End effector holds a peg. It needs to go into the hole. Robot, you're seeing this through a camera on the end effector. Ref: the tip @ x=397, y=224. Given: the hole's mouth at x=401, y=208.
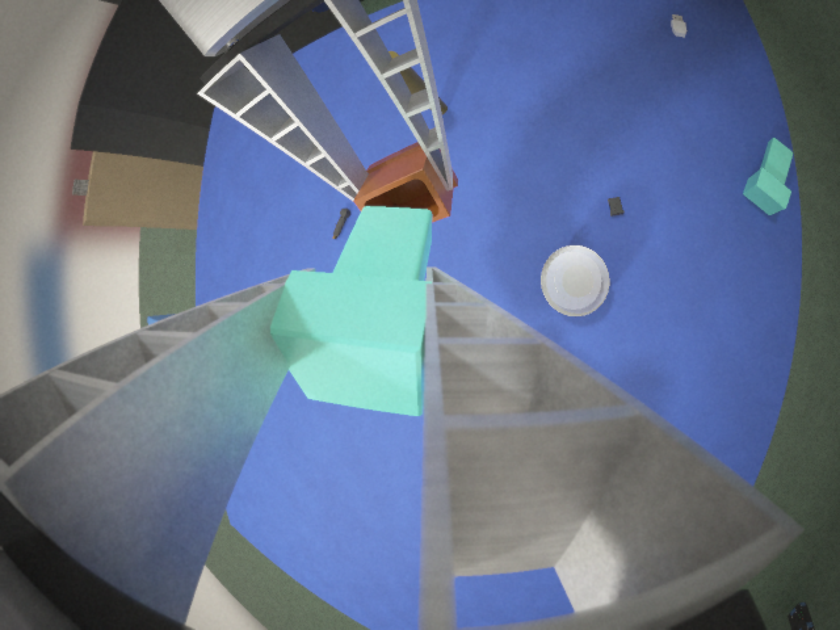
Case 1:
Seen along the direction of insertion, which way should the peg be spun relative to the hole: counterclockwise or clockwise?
It should be spun counterclockwise.
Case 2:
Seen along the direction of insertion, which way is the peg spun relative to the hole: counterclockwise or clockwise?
It's spun clockwise.
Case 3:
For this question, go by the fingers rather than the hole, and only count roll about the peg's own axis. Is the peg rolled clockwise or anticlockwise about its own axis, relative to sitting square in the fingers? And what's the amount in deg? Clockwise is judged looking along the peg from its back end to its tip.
anticlockwise, 0.1 deg
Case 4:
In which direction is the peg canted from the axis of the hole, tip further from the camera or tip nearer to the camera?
nearer
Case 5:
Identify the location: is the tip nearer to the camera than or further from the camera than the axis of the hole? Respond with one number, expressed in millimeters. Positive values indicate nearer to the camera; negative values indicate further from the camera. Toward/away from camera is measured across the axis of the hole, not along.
4
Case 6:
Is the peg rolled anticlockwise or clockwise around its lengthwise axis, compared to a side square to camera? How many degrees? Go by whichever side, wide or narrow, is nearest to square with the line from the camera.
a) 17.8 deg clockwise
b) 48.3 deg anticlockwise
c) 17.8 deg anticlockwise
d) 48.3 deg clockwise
c
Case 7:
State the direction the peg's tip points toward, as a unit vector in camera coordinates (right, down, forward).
[0.14, -0.77, 0.62]
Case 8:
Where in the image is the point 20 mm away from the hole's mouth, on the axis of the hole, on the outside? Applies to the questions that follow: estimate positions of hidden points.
x=392, y=234
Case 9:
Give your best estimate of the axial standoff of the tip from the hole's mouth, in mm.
18 mm
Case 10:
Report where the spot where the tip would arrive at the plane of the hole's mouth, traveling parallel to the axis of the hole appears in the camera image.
x=405, y=201
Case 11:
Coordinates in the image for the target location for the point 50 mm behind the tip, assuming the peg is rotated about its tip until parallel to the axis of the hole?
x=366, y=326
